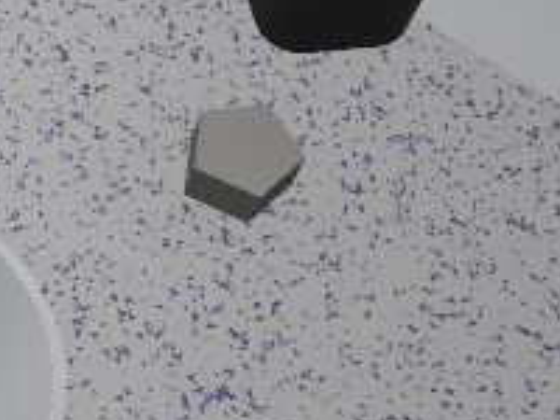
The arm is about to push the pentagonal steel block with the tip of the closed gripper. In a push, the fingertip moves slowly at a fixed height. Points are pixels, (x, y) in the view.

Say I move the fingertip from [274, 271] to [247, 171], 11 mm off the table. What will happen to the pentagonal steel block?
It slides along with almost no turn.

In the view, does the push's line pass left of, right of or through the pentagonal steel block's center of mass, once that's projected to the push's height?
Through it

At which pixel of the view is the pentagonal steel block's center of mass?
[240, 160]
